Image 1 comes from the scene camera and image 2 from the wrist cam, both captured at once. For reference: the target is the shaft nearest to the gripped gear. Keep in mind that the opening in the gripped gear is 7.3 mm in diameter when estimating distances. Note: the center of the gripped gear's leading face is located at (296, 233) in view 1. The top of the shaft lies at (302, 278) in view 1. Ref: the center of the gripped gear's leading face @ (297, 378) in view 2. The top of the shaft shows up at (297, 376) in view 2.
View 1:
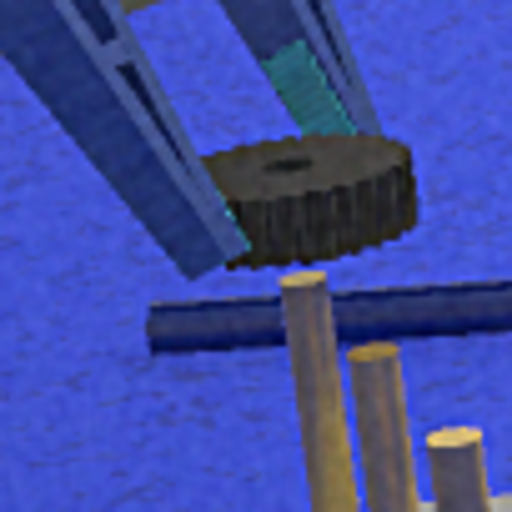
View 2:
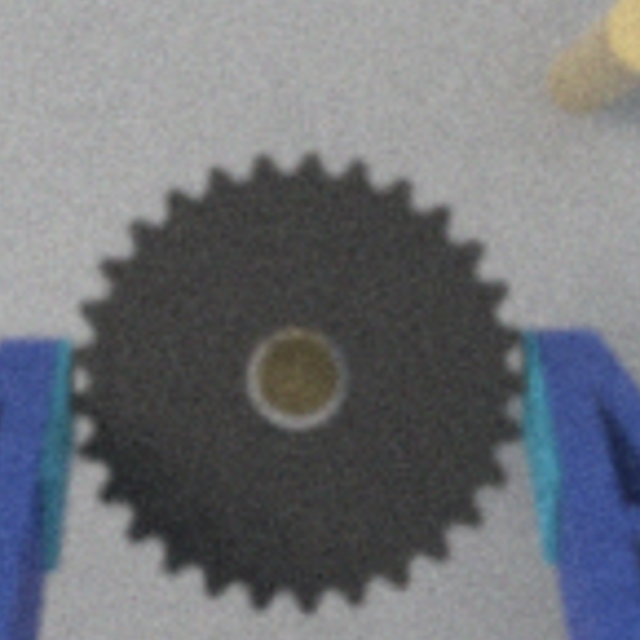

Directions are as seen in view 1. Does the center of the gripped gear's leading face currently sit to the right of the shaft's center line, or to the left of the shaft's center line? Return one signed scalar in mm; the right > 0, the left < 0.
0.0
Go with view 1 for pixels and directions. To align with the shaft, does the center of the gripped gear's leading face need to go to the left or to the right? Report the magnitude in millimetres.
0.0 mm
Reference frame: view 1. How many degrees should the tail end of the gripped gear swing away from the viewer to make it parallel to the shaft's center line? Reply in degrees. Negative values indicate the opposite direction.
0.0
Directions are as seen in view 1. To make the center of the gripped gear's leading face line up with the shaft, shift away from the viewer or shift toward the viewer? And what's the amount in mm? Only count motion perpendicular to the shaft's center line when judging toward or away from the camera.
0.0 mm
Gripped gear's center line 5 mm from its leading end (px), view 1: (291, 196)
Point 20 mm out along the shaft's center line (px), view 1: (282, 132)
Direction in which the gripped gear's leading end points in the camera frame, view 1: [0.11, 0.96, 0.28]
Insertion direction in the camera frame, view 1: [0.11, 0.96, 0.28]
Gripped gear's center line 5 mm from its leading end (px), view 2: (297, 380)
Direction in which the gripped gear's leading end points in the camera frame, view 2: [0.01, 0.03, 1.00]
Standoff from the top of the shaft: 6.2 mm
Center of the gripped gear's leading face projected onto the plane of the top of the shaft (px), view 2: (297, 376)
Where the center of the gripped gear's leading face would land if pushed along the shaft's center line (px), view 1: (302, 278)
